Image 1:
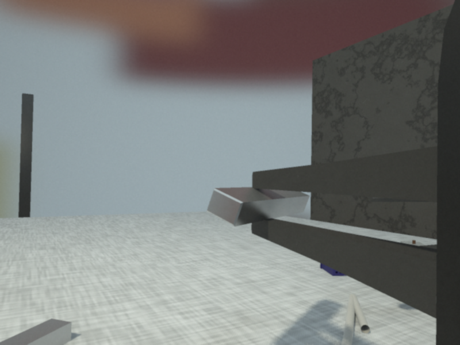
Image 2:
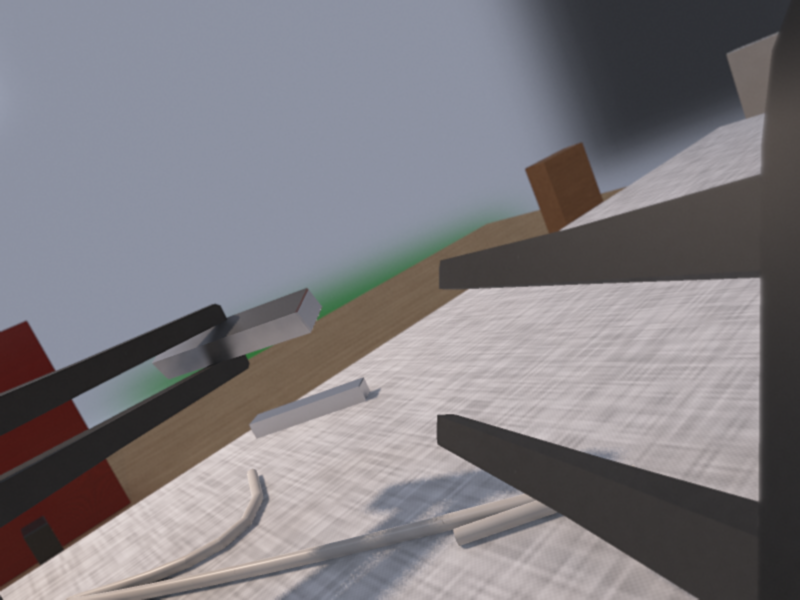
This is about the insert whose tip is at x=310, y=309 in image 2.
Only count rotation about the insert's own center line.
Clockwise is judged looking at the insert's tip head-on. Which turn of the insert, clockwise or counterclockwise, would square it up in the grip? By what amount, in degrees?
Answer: Clockwise, 21°
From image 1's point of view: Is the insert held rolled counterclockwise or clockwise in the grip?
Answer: Clockwise
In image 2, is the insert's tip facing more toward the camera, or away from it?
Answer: Toward
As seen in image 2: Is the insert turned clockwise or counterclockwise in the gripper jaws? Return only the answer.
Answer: Counterclockwise
